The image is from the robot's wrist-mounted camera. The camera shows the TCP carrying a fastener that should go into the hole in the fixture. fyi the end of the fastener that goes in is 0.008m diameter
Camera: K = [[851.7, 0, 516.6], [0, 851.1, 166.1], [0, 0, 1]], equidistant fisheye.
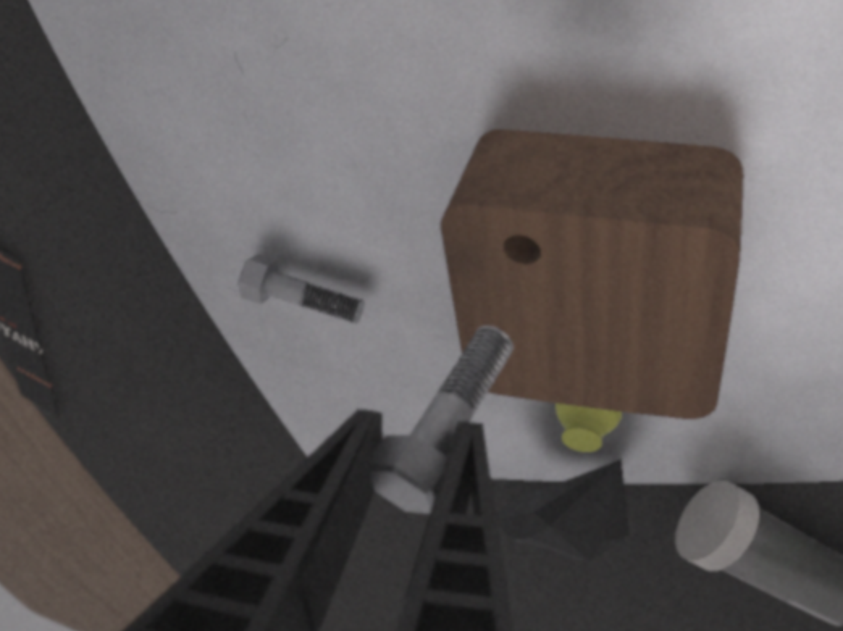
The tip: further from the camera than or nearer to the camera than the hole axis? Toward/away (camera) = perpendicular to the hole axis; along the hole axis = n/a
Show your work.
Tip at [495, 339], hole at [521, 249]
Gap along the axis ≈ 27.1 mm
Pushed straight in, it lands at [527, 245]
Its miss has a component of 5.9 px nearer to the camera
Scale that way ≈ 3.34 px/mm
Offset = 5.9 / 3.34 = 1.8 mm
Final answer: nearer
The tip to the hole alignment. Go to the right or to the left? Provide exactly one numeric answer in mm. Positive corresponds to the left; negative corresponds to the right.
0.7
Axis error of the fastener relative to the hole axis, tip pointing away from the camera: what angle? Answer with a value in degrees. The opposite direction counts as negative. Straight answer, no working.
-3
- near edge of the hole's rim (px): [526, 236]
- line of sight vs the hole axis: 45°
